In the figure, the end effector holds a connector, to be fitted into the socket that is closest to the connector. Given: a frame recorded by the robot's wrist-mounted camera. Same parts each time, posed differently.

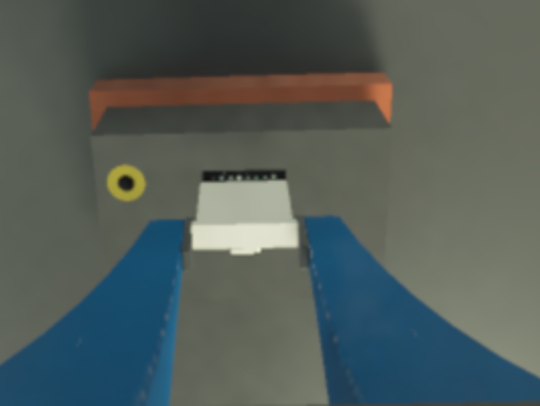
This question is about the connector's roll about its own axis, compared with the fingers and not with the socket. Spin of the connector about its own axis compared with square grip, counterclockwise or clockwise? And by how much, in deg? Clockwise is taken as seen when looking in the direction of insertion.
0°
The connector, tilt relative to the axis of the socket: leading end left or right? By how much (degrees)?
0°
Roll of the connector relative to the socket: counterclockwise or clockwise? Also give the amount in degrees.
0°
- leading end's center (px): [243, 190]
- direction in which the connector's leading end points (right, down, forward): [0.01, -0.41, 0.91]

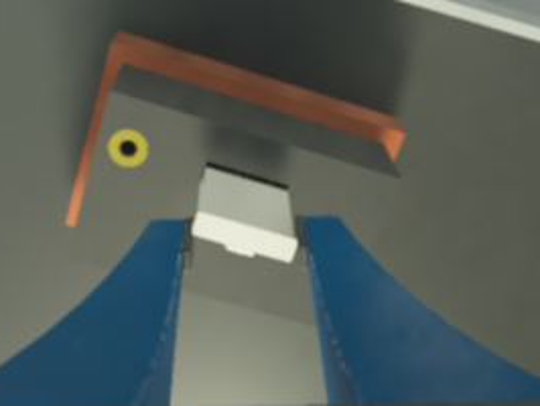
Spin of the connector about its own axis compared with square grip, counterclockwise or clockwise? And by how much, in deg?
19° clockwise
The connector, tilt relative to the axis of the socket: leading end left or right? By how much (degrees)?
0°
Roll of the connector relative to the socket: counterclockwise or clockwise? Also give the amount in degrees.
0°
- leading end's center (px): [244, 188]
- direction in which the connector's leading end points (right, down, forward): [0.01, -0.44, 0.90]
